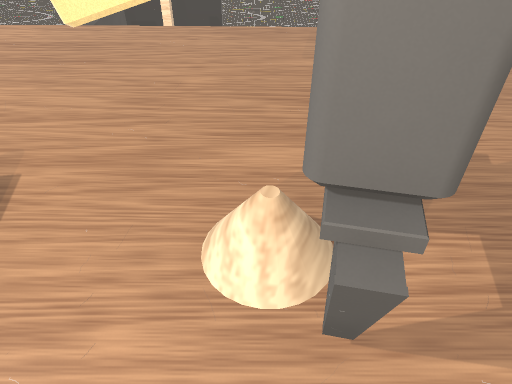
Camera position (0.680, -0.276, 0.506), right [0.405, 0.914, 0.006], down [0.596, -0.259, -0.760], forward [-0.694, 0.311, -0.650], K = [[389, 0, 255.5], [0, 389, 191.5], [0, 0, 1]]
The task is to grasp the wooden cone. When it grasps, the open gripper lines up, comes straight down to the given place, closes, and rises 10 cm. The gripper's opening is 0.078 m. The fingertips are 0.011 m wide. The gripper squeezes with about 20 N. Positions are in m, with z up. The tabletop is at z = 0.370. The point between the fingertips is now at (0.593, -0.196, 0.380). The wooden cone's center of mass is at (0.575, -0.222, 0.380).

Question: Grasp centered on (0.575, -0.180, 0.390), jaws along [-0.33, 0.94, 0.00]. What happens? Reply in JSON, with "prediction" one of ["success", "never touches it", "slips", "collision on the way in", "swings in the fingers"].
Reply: {"prediction": "collision on the way in"}
